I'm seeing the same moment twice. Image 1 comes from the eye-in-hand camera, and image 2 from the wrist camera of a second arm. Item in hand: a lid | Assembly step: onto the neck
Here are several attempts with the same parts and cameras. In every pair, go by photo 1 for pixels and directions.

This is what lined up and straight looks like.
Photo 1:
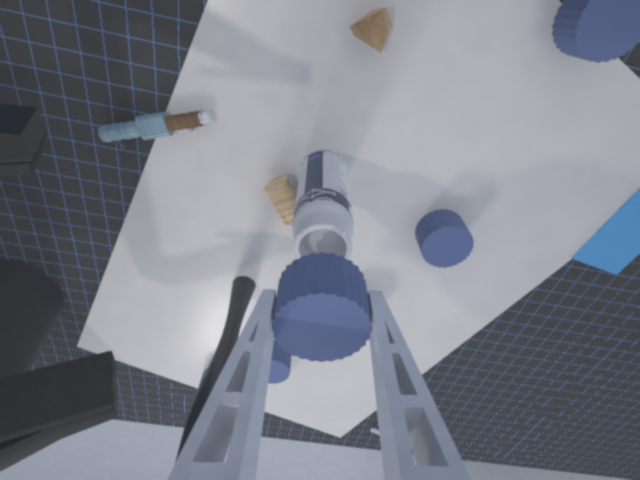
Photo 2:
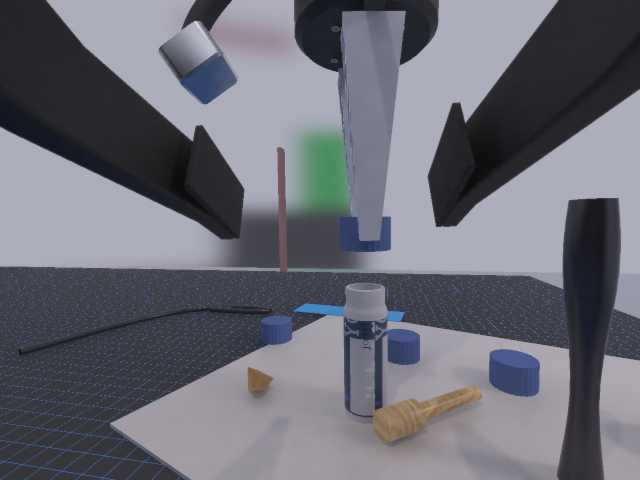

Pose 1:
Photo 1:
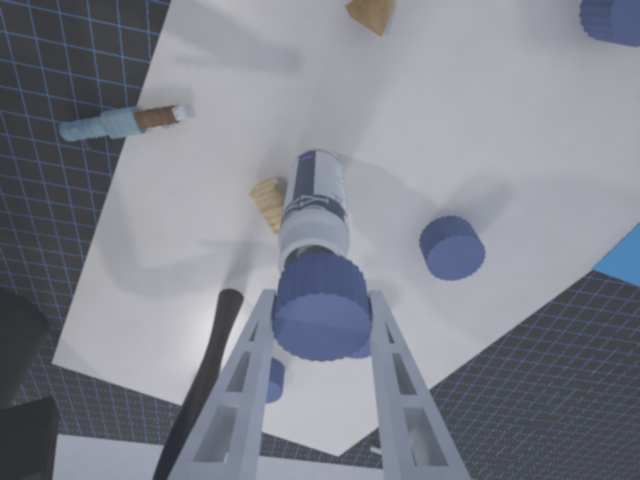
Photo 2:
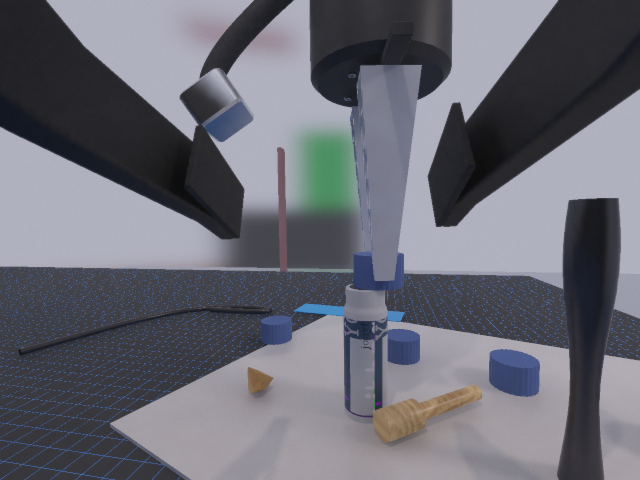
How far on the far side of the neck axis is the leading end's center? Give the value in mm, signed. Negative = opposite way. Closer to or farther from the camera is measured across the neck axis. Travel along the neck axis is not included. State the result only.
8.9
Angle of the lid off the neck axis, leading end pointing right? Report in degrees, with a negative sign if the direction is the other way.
0
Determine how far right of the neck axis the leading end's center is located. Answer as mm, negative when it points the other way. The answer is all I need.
3.6
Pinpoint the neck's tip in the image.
(312, 267)
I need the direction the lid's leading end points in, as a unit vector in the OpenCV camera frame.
[0.01, -0.57, 0.82]
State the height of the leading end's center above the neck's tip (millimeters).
0.2 mm

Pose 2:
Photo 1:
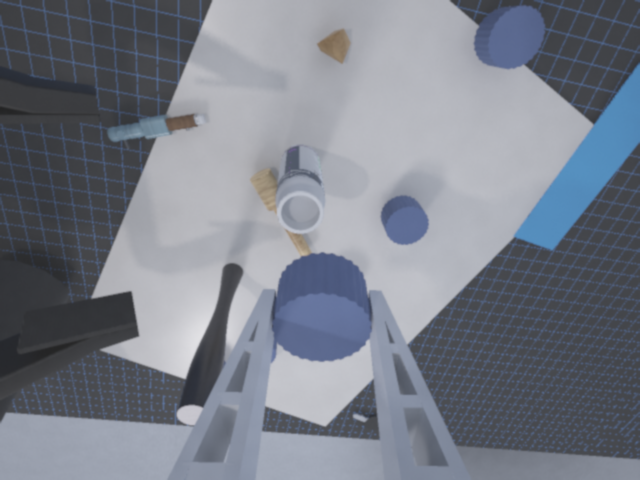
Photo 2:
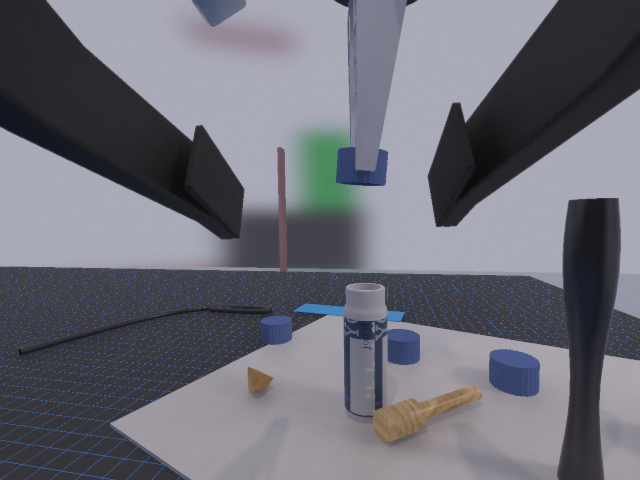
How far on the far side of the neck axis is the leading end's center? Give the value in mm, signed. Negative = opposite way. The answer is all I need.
-1.5
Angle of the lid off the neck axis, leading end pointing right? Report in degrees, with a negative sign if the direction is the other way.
4
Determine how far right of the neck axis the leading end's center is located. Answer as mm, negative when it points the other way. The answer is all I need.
8.1
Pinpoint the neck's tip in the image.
(300, 213)
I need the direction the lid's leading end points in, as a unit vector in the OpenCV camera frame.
[0.01, -0.57, 0.82]
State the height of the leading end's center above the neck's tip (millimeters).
66.0 mm

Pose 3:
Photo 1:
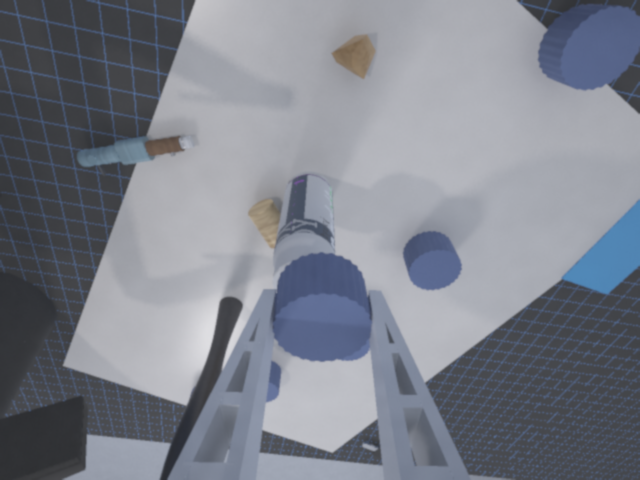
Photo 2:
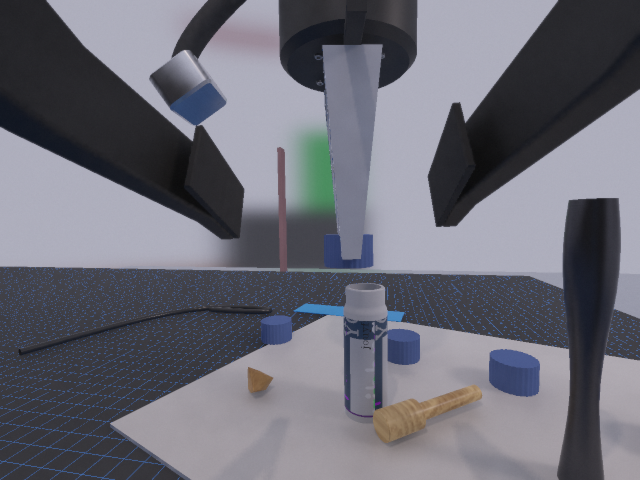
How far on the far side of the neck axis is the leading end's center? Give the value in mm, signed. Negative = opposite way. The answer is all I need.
-10.2
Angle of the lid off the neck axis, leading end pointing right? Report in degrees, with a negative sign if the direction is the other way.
-2
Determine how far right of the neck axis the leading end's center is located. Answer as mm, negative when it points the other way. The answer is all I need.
7.3
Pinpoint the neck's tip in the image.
(302, 284)
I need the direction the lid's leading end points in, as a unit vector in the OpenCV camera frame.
[-0.02, -0.57, 0.82]
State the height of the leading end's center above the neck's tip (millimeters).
12.6 mm

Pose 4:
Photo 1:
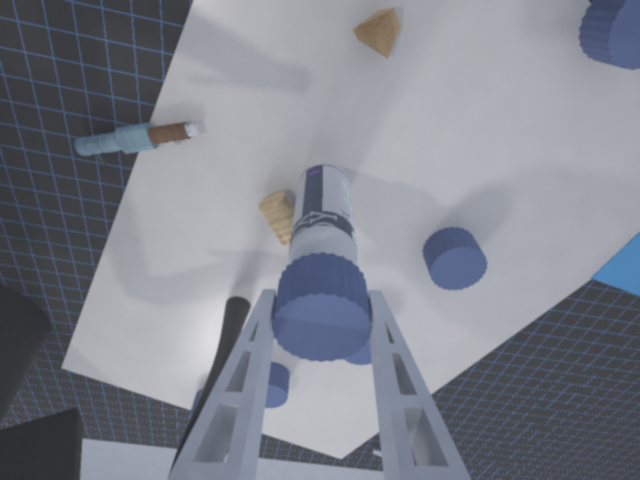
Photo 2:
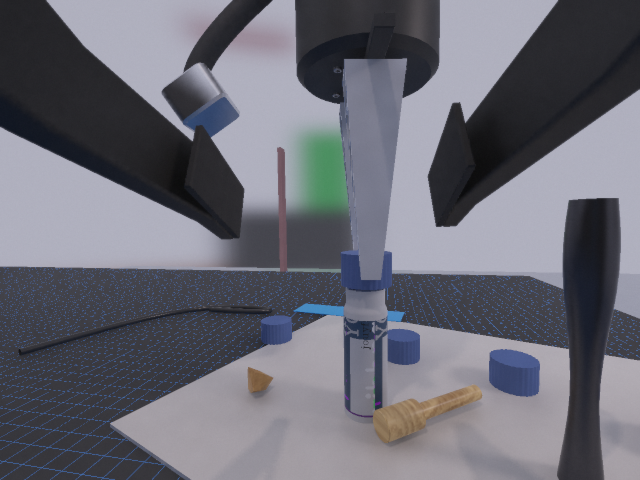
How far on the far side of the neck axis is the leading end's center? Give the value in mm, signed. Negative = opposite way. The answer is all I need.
0.7
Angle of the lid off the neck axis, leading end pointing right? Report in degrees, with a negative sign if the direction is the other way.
0
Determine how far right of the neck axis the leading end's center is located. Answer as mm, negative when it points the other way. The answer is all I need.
0.0
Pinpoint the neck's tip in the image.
(322, 283)
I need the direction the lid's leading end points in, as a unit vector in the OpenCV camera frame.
[0.02, -0.57, 0.82]
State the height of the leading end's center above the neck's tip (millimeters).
1.5 mm
